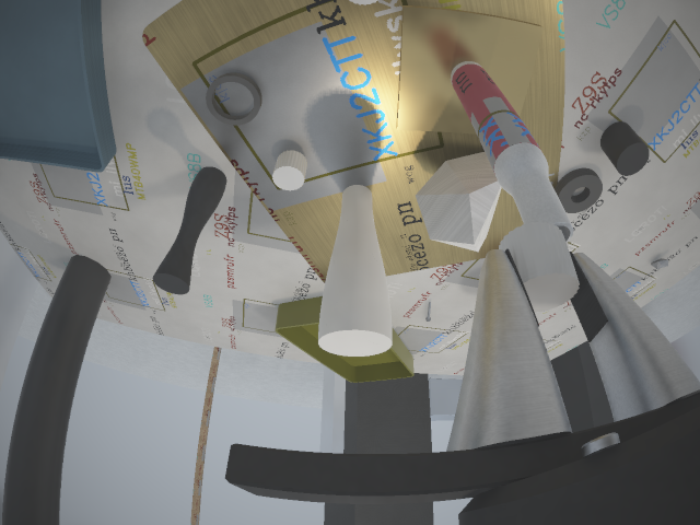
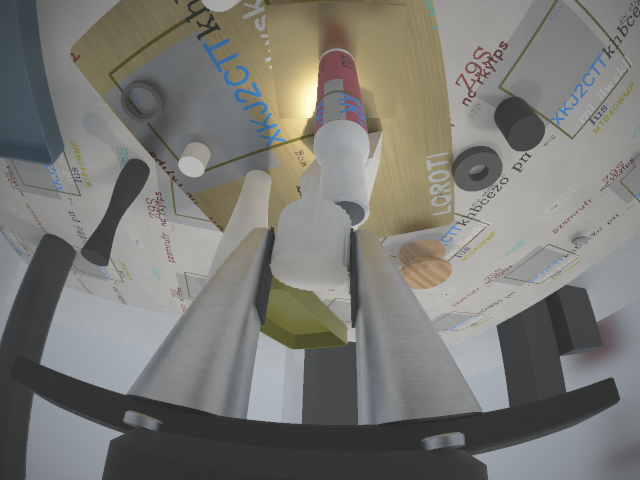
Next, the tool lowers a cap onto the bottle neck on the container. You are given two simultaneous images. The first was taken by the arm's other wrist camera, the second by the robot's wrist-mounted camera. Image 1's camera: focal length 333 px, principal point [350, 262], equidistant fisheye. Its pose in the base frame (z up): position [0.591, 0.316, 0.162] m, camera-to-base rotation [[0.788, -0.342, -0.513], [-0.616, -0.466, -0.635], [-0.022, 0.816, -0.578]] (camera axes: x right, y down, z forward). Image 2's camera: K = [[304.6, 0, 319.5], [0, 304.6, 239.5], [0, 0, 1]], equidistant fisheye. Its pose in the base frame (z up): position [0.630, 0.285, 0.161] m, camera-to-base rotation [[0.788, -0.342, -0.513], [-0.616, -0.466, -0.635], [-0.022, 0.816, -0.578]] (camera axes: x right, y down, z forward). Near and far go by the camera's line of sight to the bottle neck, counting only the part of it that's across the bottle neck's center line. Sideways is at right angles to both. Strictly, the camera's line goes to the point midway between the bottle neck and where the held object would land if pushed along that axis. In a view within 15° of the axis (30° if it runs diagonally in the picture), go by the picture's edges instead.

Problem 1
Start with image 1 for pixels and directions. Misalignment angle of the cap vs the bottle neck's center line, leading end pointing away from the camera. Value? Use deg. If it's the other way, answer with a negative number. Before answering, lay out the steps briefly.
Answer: Leading end at [531, 245]
10 mm back along its center line: [539, 276]
If it were straight, that would be at [541, 276]
The difference has a component of 0.9 px nearer to the camera
At about 1.82 px/mm, that's 0.9 / 1.82 = 0.5 mm
Its rear end leans asin(0.5 / 10) = 3° that way, so its leading end points further from the camera
Answer: 3

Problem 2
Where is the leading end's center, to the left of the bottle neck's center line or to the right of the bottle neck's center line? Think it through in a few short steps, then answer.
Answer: Leading end at [531, 245], bottle neck at [553, 238]
Gap along the axis ≈ 2.0 mm
Pushed straight on, it lands at [529, 239]
Its miss has a component of 22.7 px to the left
Scale that way ≈ 3.45 px/mm
Offset = 22.7 / 3.45 = 6.6 mm
Answer: left
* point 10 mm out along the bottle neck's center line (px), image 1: [564, 268]
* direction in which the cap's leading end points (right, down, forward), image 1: [0.09, -0.81, 0.58]
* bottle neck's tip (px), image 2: [344, 214]
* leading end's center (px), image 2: [315, 222]
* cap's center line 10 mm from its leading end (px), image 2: [311, 254]
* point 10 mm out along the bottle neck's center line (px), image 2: [345, 246]
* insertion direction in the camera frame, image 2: [0.02, -0.82, 0.58]
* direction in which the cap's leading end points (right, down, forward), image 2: [0.09, -0.81, 0.58]
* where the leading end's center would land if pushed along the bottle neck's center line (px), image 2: [315, 216]
